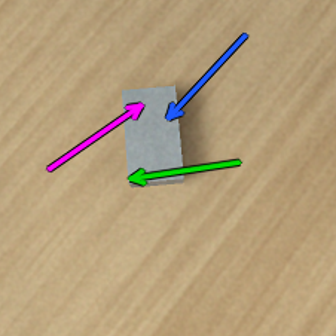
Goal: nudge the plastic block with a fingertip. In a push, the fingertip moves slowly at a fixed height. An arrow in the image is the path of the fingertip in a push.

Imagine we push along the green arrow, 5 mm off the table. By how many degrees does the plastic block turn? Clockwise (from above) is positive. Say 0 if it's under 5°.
62
